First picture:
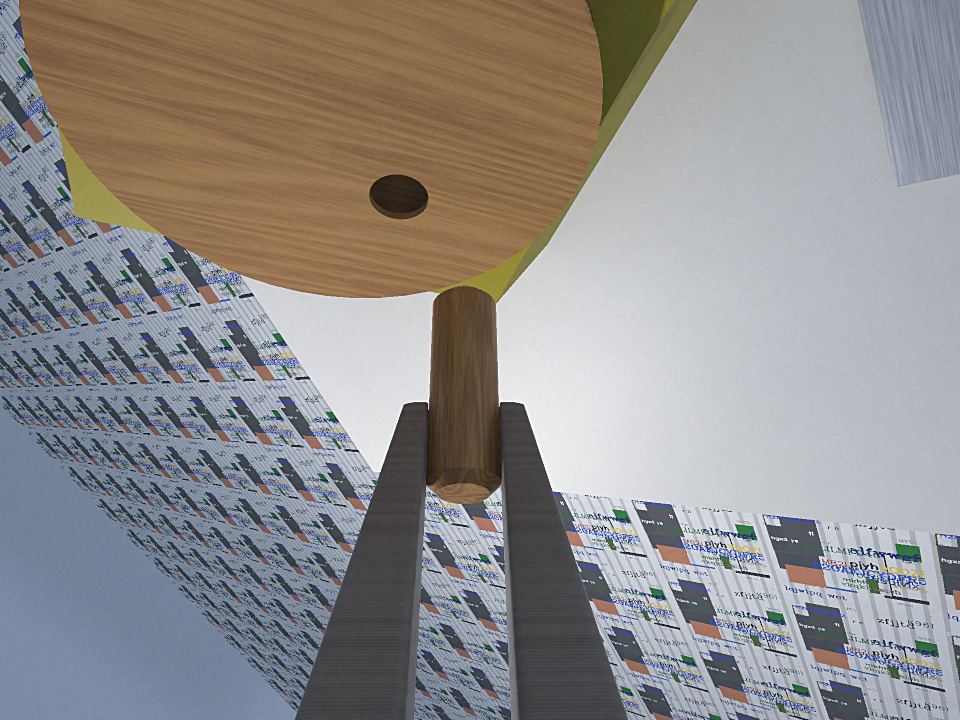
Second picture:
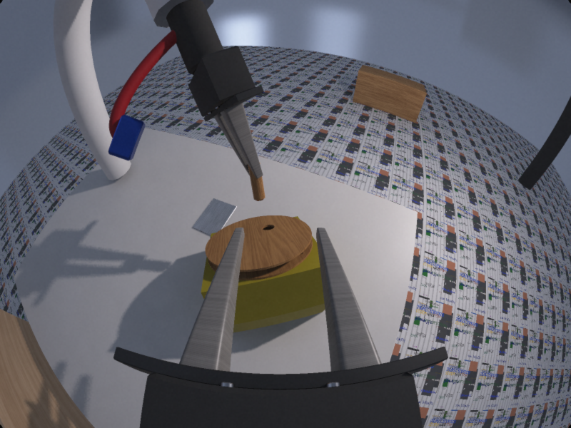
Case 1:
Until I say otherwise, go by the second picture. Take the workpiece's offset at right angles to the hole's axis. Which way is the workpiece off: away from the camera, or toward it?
away
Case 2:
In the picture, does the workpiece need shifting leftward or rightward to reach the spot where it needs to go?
It needs shifting rightward.
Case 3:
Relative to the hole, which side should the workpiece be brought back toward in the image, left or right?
Right
